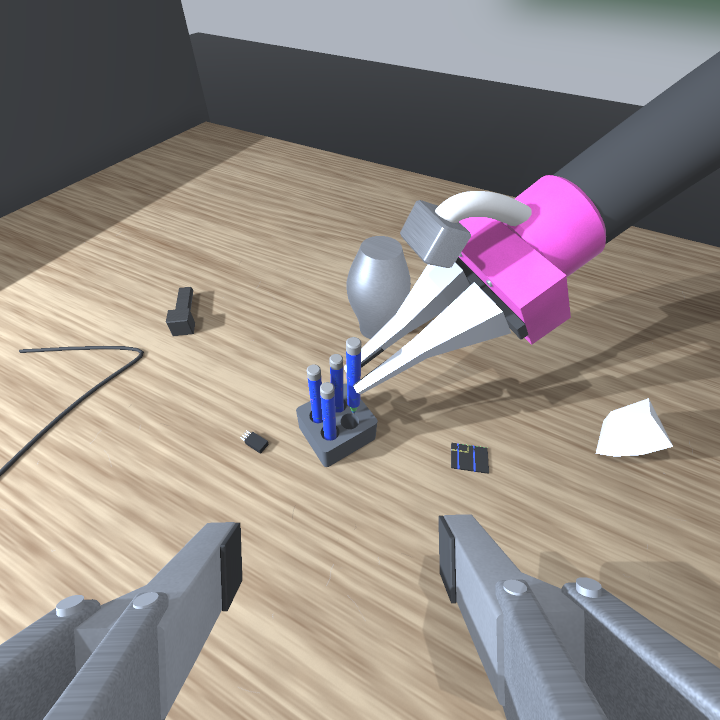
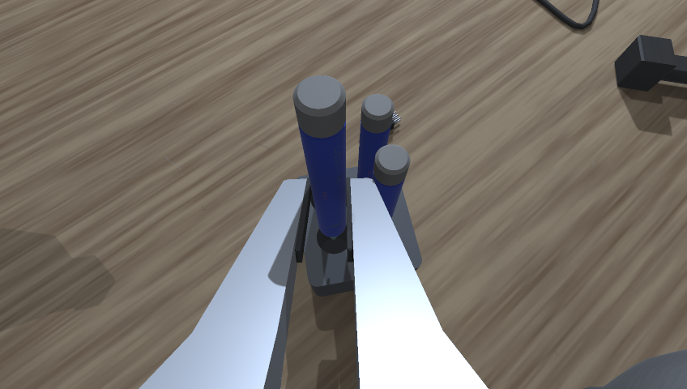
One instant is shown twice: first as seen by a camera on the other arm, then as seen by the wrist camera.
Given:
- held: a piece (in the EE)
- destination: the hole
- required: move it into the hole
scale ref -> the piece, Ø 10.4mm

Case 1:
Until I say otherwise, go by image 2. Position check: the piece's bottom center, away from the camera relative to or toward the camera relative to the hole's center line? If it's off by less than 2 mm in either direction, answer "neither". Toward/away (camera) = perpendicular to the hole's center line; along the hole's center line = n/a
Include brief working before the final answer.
Image 2: bottom at (333, 238), hole at (334, 236)
Image 1: bottom at (353, 414), hole at (349, 421)
Let g be the gap along the axis, d the offset away from image 2's camera, and s the offset to the right in image 2
s ≈ -0.2 mm
In image 2 it looks -0.8 mm out along the axis: 0.31 g + 0.95 d = -0.8
In image 1 it looks 5.8 mm out along the axis: 0.52 g - 0.42 d + 0.75 s = 5.8
Solving: g = 8.5 mm, d = -3.6 mm
=> toward
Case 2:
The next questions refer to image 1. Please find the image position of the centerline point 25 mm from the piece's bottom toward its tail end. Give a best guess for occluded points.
(353, 397)
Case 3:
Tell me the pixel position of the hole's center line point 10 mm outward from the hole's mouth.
(349, 414)
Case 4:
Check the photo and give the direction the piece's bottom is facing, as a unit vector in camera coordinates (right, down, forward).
[-0.01, 0.64, 0.77]
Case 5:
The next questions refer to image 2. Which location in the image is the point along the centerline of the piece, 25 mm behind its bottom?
(331, 217)
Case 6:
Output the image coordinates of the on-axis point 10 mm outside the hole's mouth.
(333, 229)
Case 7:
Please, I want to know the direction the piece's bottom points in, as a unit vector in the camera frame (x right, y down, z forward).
[0.01, 0.43, 0.90]
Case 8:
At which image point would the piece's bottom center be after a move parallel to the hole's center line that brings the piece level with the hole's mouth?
(334, 244)
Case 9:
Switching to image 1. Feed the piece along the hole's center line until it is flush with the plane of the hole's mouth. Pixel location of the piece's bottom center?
(353, 419)
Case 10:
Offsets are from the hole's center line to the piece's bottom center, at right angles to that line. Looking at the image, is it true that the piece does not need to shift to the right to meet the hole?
Yes
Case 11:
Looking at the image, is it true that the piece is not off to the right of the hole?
No
